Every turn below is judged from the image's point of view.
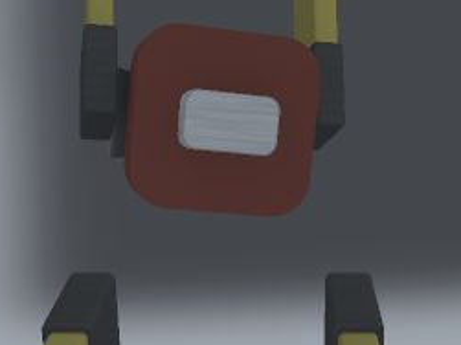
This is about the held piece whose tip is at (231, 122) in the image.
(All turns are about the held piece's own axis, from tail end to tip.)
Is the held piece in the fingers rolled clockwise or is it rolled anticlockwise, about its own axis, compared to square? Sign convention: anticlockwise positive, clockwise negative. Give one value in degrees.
-2.7
